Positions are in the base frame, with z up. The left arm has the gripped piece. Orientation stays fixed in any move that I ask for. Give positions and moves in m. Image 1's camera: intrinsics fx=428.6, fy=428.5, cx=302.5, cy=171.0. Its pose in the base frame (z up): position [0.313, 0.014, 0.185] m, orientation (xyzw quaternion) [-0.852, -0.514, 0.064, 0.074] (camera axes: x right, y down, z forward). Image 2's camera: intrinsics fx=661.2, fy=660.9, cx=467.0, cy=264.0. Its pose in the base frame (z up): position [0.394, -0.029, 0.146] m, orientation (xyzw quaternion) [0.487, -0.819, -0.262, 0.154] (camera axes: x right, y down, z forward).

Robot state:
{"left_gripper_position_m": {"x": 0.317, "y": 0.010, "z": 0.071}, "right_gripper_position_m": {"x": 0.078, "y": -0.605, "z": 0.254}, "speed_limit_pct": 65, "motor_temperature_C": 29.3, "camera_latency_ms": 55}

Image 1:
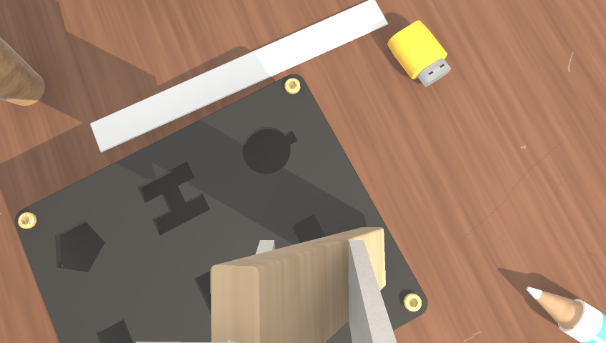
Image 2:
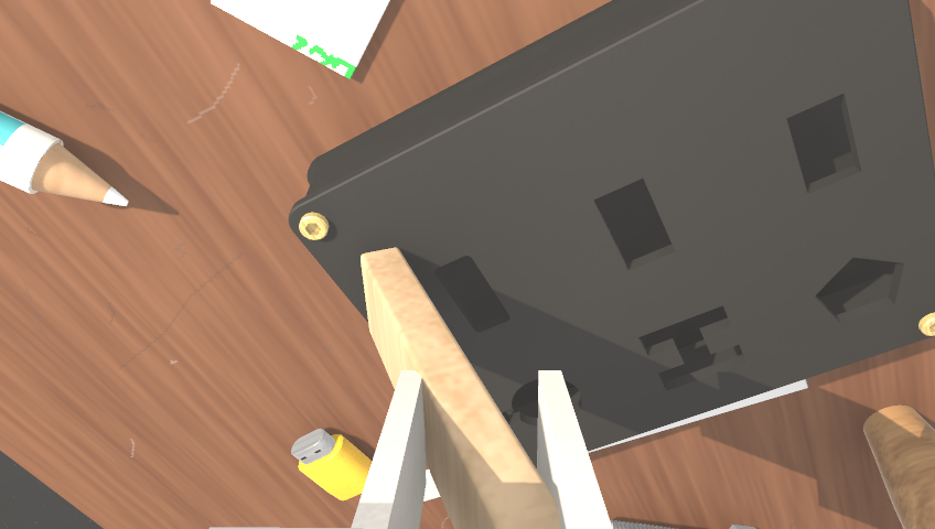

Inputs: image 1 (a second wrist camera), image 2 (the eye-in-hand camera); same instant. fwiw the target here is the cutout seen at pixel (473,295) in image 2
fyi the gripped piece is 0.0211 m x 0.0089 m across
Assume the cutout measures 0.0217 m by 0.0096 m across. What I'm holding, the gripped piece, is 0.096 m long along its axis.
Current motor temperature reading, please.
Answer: 29.3 C
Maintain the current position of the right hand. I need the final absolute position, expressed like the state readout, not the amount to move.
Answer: {"x": 0.078, "y": -0.605, "z": 0.254}
